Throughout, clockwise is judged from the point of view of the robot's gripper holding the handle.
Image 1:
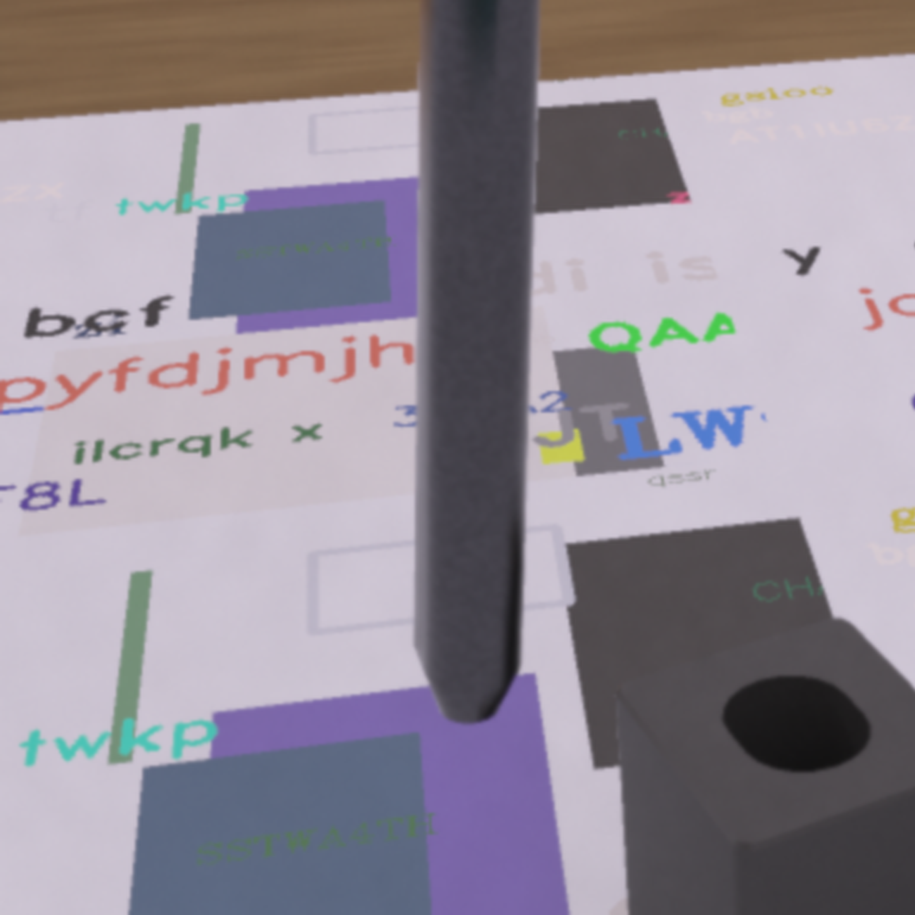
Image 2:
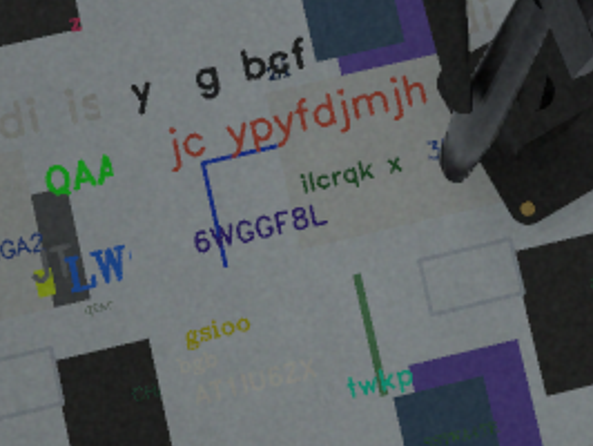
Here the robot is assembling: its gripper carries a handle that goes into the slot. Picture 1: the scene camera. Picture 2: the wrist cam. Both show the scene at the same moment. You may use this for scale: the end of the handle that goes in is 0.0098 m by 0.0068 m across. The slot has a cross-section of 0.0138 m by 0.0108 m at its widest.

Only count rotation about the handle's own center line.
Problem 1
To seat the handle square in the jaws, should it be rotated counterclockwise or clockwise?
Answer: clockwise
